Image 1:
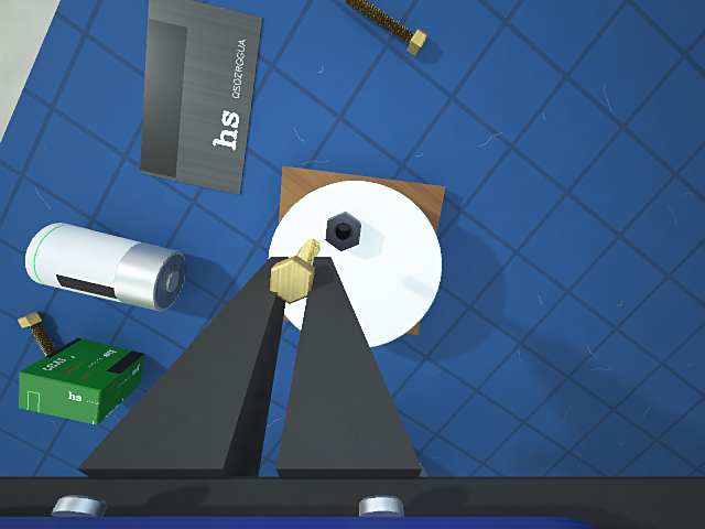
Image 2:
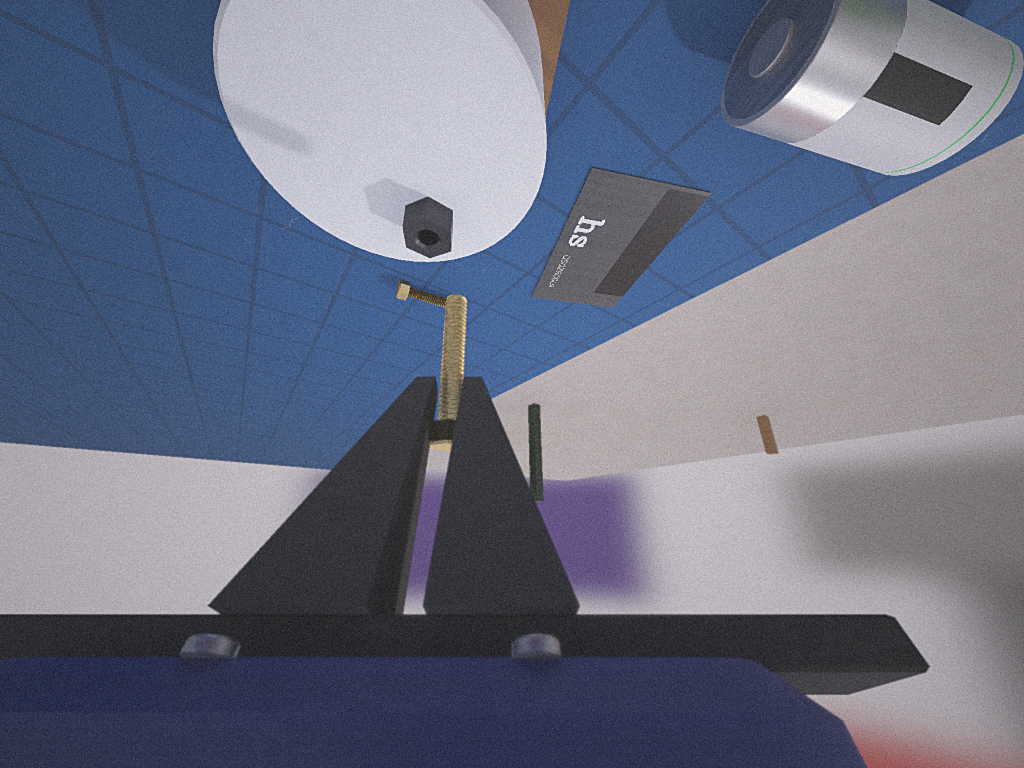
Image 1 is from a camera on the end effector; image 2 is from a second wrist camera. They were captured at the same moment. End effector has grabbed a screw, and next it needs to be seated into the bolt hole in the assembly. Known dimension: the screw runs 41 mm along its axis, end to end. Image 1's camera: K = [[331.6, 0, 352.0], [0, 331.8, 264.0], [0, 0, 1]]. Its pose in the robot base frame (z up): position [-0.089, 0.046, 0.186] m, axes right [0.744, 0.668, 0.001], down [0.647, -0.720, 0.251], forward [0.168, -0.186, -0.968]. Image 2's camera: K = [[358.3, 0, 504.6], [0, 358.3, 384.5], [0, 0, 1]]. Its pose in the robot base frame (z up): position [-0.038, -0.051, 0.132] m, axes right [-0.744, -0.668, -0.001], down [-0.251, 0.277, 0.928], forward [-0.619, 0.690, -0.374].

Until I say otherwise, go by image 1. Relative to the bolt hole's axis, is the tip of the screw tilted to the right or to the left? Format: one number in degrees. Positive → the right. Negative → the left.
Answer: 0

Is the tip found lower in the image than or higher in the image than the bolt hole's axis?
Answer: Lower

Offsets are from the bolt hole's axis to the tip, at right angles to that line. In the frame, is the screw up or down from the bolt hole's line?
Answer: It's down from the line in the frame.
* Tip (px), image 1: (312, 246)
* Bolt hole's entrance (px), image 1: (343, 232)
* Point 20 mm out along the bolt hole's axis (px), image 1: (341, 241)
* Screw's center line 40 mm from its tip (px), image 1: (291, 281)
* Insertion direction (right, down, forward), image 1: [0.00, -0.25, 0.97]
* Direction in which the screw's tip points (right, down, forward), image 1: [0.00, -0.25, 0.97]
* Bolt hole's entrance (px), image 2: (427, 240)
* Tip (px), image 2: (456, 300)
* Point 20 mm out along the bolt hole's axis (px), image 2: (422, 294)
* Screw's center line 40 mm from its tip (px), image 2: (448, 441)
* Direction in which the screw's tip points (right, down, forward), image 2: [0.00, -0.93, 0.37]
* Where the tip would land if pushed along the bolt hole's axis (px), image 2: (460, 236)
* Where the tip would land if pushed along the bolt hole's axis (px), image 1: (318, 235)

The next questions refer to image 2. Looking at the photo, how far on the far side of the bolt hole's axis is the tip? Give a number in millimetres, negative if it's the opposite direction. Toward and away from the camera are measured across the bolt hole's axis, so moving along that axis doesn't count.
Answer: -3.4

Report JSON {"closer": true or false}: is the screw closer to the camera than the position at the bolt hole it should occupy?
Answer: {"closer": true}
